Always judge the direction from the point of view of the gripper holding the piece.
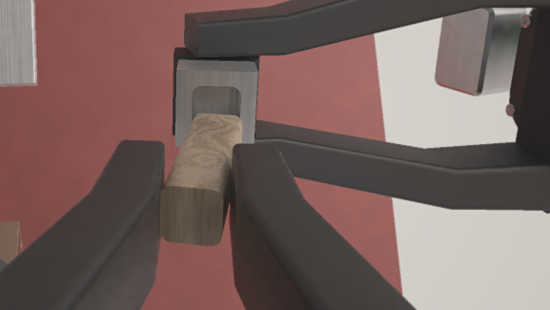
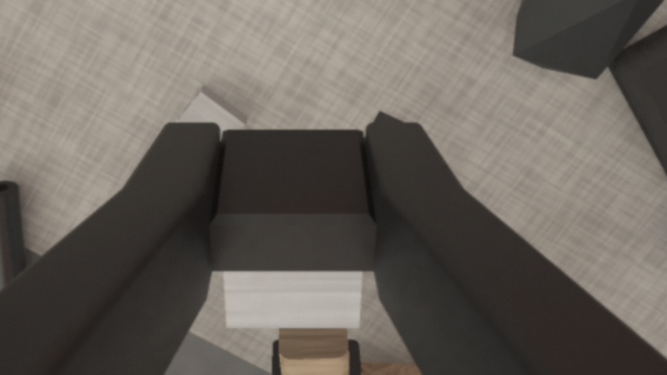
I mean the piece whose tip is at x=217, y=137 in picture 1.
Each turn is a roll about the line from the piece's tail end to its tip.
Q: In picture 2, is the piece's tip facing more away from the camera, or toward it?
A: Toward
